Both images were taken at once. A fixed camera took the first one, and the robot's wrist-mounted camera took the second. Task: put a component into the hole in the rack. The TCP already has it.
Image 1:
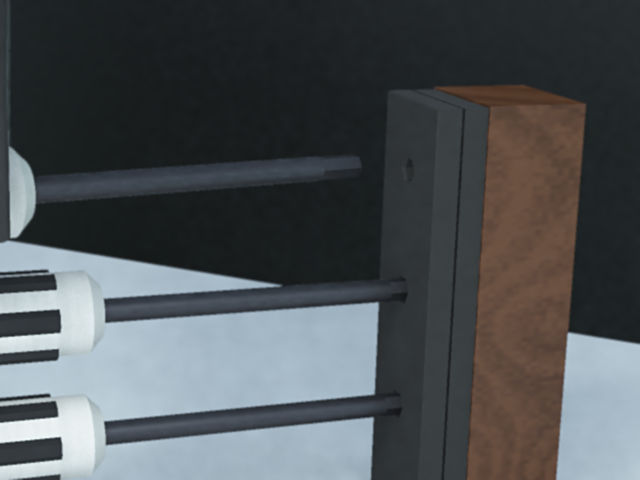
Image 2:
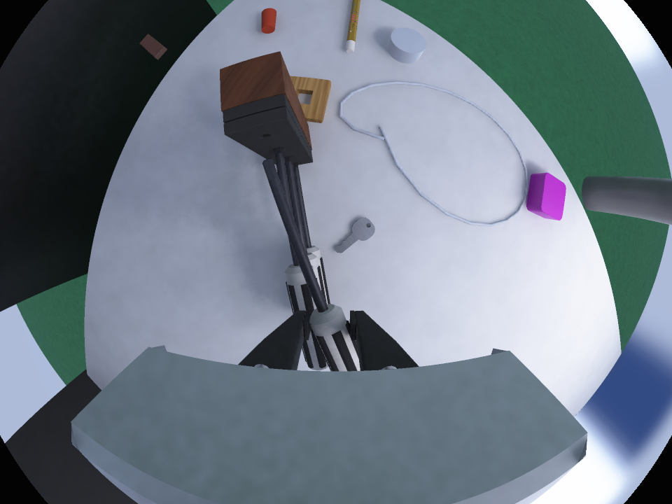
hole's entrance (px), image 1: (407, 170)
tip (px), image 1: (356, 165)
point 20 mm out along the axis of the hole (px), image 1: (325, 173)
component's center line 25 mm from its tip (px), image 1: (258, 173)
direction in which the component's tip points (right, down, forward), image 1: [0.86, -0.09, 0.51]
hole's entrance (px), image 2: (264, 136)
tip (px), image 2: (267, 160)
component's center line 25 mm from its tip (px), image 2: (284, 209)
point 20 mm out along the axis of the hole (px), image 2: (270, 175)
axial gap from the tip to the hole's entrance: 12.6 mm
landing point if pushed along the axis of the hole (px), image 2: (263, 135)
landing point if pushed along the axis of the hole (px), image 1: (408, 163)
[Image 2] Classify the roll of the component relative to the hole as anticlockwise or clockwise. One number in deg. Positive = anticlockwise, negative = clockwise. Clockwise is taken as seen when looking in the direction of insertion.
0
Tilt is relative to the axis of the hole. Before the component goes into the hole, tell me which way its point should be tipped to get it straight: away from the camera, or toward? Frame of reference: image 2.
Toward
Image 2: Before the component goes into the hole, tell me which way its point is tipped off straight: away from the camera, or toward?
Away
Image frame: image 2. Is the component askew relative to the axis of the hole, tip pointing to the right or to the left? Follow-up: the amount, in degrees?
10 degrees left
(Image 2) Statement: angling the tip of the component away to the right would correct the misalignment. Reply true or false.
true
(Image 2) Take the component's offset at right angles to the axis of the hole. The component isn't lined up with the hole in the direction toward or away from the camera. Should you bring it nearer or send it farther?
Farther
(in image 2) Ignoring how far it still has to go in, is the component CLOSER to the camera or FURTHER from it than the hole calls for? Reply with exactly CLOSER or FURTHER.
CLOSER
